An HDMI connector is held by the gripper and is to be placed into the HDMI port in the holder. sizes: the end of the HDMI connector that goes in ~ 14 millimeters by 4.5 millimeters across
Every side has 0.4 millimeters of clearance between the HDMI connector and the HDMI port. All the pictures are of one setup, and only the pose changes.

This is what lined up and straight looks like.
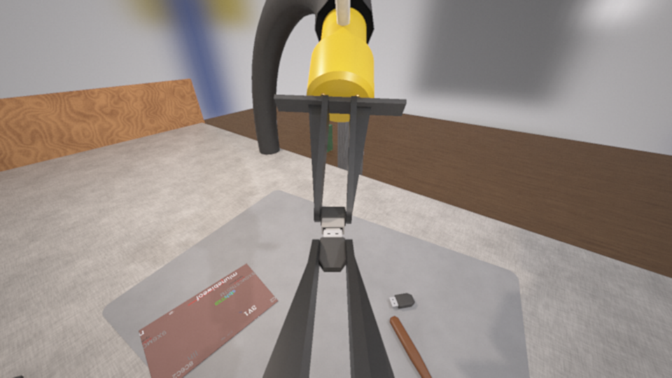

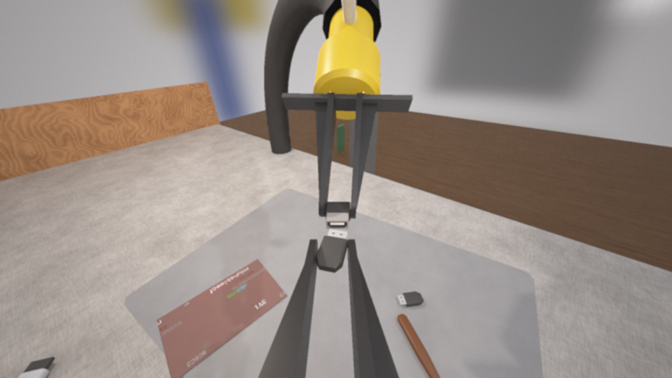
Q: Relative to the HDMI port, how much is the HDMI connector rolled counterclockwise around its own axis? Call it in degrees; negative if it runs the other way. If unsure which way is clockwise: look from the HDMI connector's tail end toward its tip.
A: -1.7
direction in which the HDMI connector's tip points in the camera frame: [0.23, -0.55, 0.80]
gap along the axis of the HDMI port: 6.8 mm
